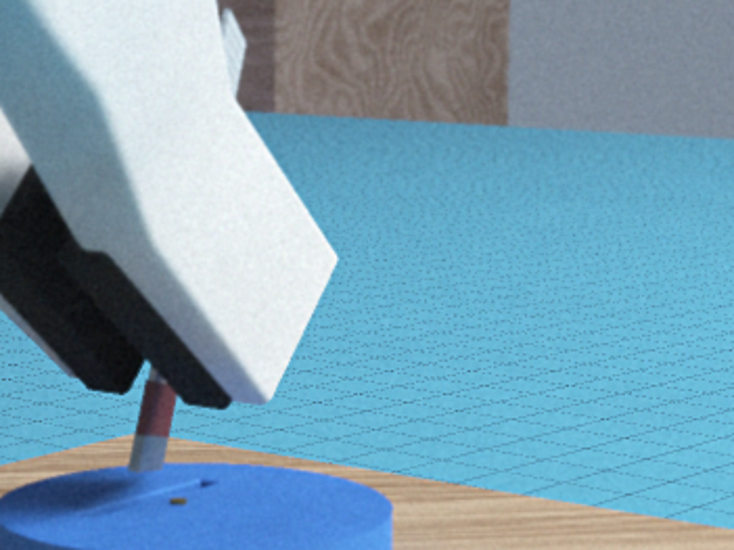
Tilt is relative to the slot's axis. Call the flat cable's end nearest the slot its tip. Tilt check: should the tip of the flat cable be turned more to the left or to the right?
right
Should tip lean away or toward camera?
away
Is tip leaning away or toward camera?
toward
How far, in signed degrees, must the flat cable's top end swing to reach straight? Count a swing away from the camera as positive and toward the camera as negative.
-10°
